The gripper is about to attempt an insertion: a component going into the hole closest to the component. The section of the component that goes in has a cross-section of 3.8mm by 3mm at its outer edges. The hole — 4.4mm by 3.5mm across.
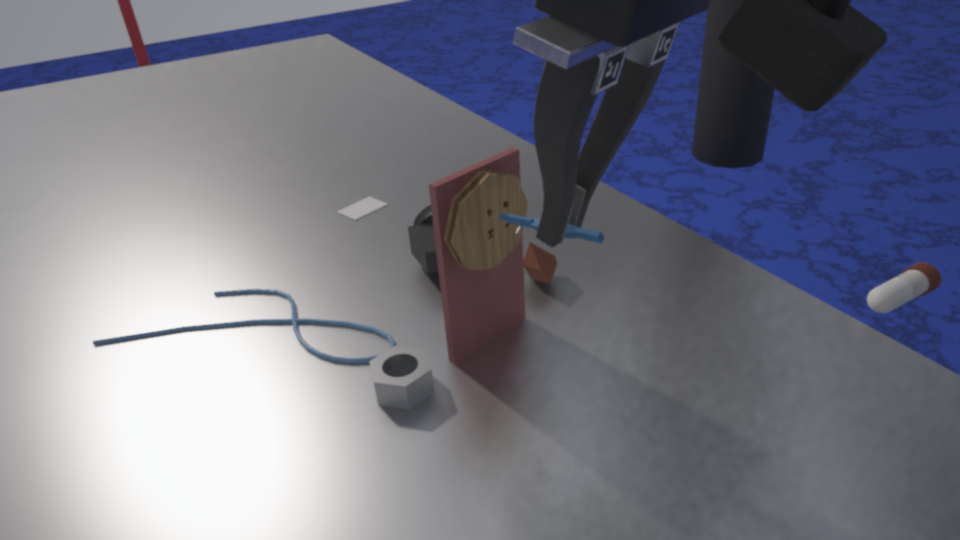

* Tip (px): (500, 216)
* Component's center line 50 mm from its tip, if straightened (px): (575, 247)
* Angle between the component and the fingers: 68°

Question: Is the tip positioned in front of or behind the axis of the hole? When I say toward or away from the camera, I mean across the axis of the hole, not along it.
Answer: In front
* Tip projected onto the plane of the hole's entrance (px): (484, 210)

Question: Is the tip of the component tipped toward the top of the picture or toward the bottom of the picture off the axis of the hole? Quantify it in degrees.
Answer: Down, 8°
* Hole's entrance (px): (489, 212)
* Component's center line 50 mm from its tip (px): (581, 233)

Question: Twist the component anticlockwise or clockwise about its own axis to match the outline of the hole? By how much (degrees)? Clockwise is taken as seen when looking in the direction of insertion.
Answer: Hard to tell from this view: somewhere between 50° clockwise and 0°. I'd look again from closer, or from another side.
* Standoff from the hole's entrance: 12 mm
